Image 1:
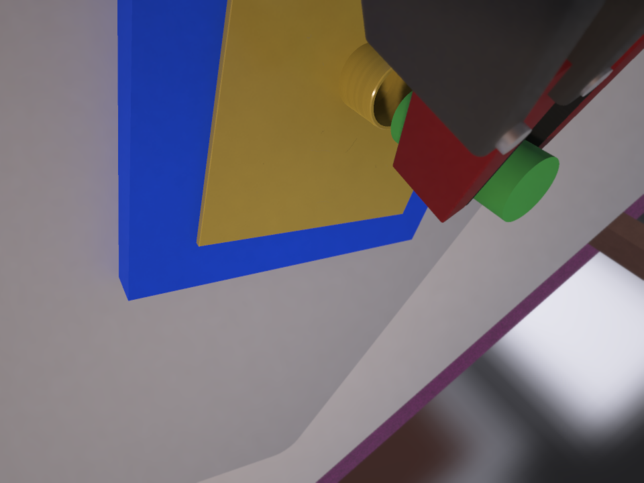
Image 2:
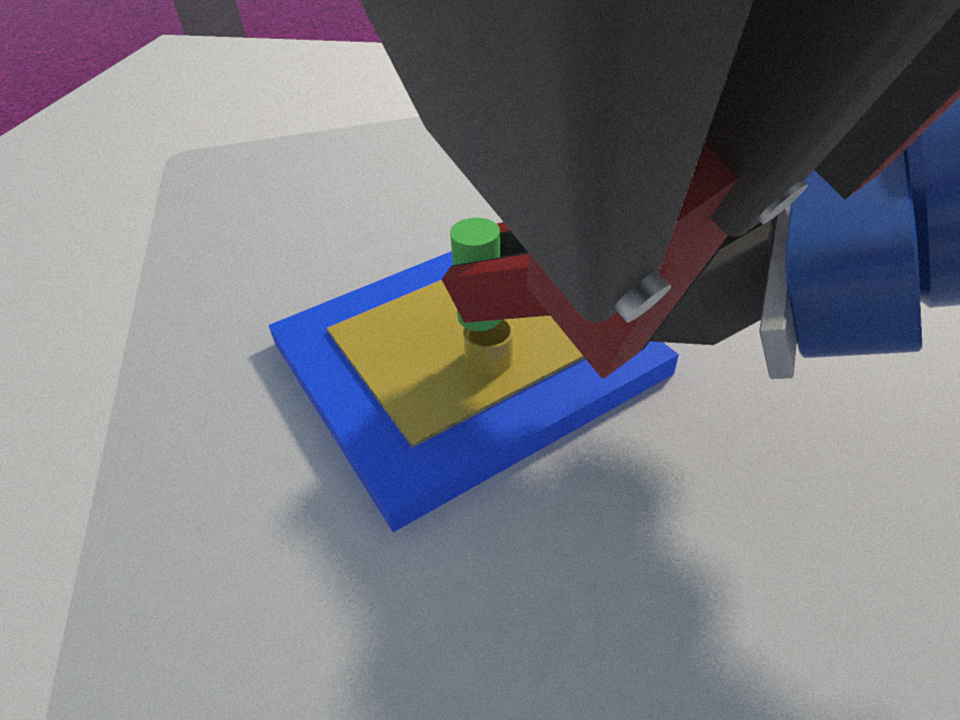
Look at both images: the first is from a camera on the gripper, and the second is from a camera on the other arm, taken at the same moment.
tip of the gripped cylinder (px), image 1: [415, 116]
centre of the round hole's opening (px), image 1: [398, 97]
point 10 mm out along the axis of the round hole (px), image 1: [419, 110]
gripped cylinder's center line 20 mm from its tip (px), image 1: [461, 146]
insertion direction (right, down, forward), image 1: [-0.54, -0.61, 0.58]
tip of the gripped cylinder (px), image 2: [479, 316]
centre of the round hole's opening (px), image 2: [488, 330]
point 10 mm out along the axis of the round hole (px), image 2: [487, 313]
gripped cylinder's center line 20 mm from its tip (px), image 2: [477, 280]
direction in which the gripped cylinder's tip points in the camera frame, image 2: [0.04, 0.71, 0.70]
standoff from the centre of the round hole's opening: 7 mm
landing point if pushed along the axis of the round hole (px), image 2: [480, 328]
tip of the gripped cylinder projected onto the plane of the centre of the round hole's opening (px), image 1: [399, 106]
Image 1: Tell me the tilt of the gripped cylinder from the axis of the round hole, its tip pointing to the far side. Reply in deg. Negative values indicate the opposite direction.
0.0
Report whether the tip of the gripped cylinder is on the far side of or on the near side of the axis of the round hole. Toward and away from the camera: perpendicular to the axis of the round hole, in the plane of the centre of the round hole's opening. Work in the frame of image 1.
far side
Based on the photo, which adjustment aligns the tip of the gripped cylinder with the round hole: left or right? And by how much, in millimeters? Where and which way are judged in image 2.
3 mm right
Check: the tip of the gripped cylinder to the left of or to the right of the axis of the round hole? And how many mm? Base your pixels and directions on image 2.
3 mm left
